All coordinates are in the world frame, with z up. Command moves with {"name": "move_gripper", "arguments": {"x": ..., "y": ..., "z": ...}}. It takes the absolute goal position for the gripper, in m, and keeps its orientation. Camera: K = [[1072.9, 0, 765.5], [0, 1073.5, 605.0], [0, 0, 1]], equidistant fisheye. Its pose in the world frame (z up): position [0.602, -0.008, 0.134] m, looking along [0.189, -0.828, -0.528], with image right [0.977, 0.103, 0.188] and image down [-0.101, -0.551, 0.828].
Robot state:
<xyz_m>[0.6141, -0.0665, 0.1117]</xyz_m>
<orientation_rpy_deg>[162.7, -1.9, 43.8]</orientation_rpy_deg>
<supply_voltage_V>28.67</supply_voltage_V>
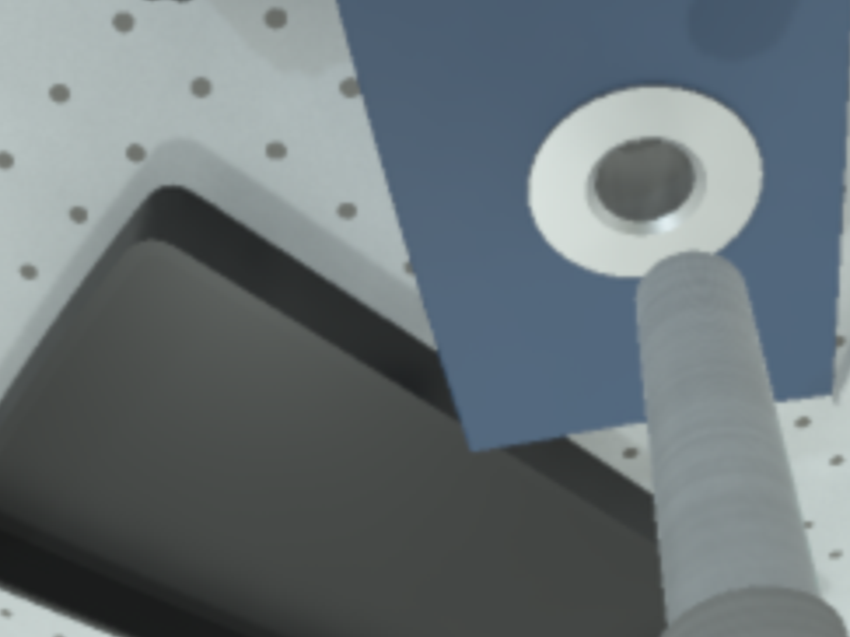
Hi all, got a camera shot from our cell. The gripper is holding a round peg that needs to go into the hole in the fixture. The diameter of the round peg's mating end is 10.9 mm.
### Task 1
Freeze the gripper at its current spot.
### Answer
{"name": "move_gripper", "arguments": {"x": 0.6141, "y": -0.0665, "z": 0.1117}}
